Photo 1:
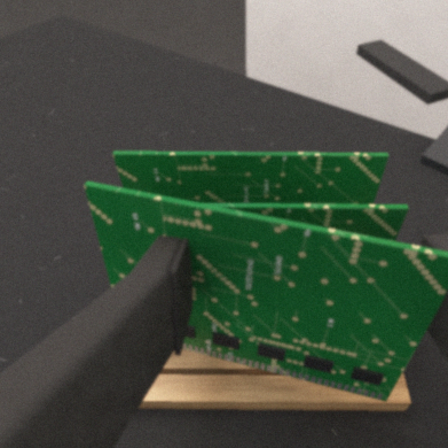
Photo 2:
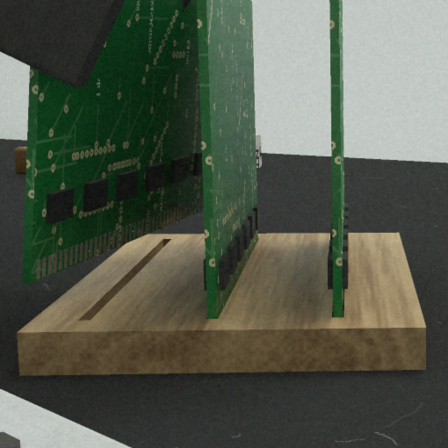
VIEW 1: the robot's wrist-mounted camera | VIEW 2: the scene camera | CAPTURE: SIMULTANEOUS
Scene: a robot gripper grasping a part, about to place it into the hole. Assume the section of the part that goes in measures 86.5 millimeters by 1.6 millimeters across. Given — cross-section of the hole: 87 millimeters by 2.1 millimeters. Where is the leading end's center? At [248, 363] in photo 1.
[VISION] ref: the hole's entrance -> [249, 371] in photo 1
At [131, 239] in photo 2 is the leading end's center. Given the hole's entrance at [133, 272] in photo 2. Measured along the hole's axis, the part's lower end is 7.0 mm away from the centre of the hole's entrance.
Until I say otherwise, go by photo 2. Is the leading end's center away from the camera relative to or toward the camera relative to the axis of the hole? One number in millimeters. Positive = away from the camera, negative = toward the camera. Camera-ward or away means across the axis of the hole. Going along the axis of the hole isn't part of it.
0
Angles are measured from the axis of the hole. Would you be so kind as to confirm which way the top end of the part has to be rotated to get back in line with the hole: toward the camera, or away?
Away
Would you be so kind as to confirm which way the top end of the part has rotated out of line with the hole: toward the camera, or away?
Toward
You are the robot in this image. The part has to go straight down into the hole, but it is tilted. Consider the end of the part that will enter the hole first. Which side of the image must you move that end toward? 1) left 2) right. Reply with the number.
2
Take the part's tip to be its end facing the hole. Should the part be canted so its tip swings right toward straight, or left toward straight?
Right
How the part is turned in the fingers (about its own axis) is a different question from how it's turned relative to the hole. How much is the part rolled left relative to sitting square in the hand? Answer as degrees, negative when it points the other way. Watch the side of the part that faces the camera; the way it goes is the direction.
13
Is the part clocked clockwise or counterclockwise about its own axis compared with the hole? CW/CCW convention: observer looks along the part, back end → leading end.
clockwise
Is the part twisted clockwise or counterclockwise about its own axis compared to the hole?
clockwise
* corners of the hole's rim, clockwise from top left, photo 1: [124, 367], [373, 369], [375, 376], [123, 374]
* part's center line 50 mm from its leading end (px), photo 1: [257, 260]
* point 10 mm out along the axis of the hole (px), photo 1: [249, 359]
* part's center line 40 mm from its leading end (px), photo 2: [143, 47]
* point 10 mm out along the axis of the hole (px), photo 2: [131, 225]
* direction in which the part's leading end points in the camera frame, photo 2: [-0.12, 0.97, 0.22]
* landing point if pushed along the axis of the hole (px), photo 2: [133, 271]
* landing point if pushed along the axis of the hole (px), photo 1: [248, 372]
